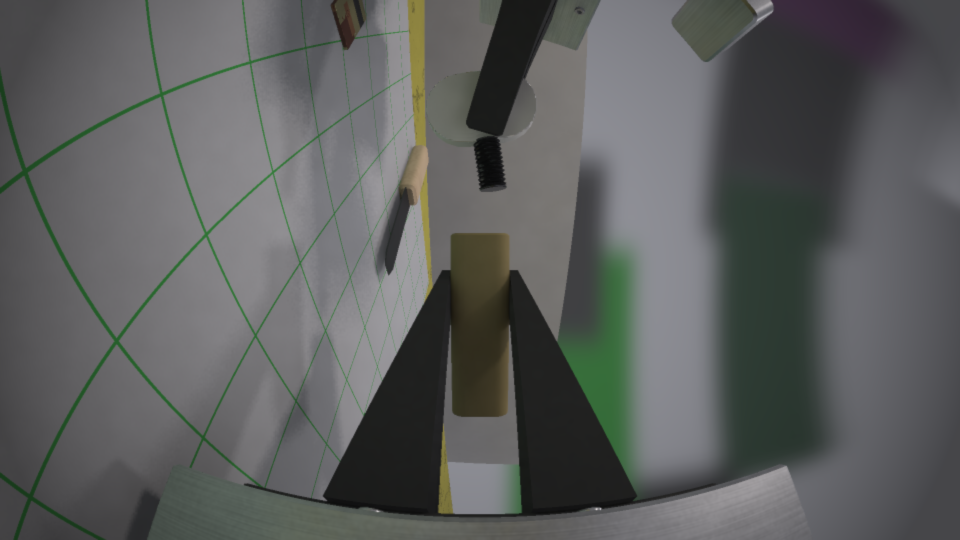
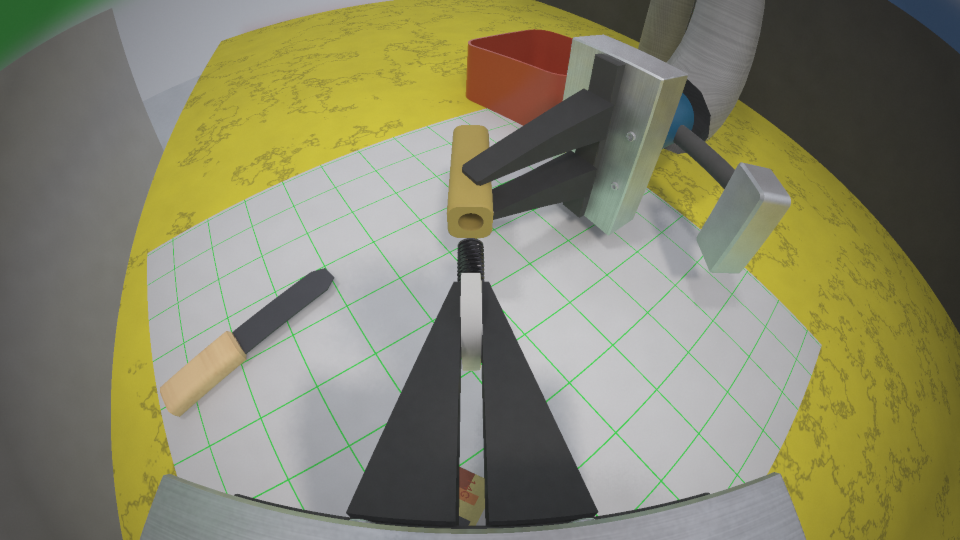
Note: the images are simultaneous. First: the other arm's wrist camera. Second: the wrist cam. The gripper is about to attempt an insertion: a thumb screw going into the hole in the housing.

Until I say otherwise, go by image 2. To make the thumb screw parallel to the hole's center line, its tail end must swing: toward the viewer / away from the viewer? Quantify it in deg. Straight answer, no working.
toward, 7.4°

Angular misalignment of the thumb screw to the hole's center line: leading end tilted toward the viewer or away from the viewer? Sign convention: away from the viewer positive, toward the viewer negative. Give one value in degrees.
-7.4

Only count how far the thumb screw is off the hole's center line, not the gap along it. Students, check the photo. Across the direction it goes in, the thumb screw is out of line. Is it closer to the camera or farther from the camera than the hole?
Closer

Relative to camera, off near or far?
Near

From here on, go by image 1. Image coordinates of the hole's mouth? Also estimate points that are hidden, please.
(481, 234)

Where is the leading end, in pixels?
(493, 189)

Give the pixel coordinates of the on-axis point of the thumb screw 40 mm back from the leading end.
(478, 86)

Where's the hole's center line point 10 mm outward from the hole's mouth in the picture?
(481, 205)

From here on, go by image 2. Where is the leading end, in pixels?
(470, 244)

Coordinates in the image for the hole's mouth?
(470, 222)

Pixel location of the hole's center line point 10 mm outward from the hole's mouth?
(470, 240)

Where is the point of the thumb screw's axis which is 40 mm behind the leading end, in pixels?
(471, 348)

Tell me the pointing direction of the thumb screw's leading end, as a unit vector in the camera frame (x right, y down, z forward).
[-0.02, -0.87, 0.50]

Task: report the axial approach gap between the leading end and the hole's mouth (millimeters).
15.8 mm

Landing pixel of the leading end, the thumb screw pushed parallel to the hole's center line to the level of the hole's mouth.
(470, 215)

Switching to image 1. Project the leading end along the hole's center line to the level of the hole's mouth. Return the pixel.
(493, 234)
